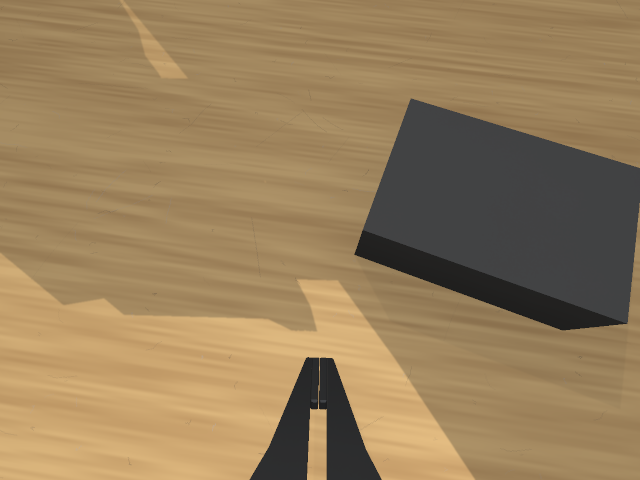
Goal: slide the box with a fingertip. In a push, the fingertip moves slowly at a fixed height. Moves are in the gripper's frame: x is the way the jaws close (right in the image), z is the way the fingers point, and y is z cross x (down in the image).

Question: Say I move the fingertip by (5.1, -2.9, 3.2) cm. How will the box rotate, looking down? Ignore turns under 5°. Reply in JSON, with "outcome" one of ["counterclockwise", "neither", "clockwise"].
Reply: {"outcome": "neither"}

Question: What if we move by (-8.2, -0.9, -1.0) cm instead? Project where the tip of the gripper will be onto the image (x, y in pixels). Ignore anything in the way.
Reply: (46, 359)

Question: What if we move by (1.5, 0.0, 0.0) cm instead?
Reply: (365, 362)
